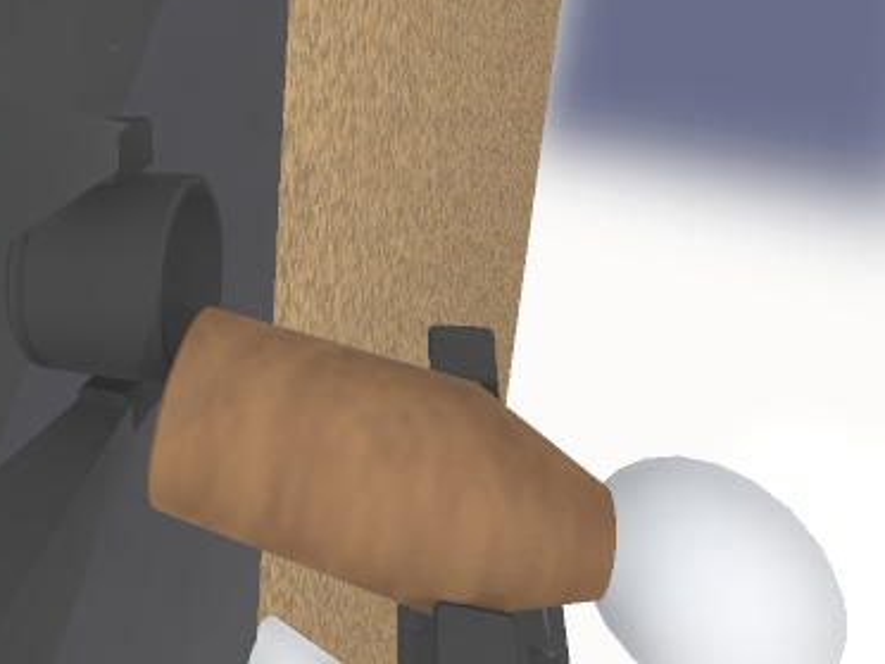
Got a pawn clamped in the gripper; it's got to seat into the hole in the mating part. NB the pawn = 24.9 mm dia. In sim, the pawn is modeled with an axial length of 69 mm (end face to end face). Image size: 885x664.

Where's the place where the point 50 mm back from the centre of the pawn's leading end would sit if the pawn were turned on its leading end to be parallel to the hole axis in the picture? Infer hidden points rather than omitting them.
x=633, y=469

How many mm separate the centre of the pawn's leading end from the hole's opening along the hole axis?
3 mm

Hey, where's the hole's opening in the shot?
x=195, y=277

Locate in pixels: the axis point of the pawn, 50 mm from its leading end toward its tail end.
x=620, y=548

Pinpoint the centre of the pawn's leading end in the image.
x=182, y=402

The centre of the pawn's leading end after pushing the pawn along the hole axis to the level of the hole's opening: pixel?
x=158, y=399

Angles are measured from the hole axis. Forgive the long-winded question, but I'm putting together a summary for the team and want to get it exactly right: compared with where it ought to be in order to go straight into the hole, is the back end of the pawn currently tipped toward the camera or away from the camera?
Away

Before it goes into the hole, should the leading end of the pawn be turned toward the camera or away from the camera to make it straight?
away

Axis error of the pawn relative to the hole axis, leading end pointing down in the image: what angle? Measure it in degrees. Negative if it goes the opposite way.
-10

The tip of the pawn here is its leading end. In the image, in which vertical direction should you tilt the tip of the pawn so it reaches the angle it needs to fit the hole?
Down

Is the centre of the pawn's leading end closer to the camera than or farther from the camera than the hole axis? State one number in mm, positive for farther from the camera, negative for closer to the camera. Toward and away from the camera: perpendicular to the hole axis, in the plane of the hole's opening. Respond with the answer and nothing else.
-11

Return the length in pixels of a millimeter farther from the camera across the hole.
2.1
